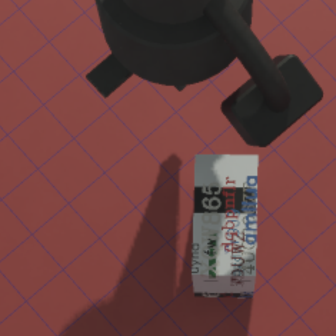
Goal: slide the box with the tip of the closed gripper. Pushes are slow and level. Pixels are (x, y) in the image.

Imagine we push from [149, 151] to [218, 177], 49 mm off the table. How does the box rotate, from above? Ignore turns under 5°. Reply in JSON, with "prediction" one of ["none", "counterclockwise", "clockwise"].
{"prediction": "clockwise"}
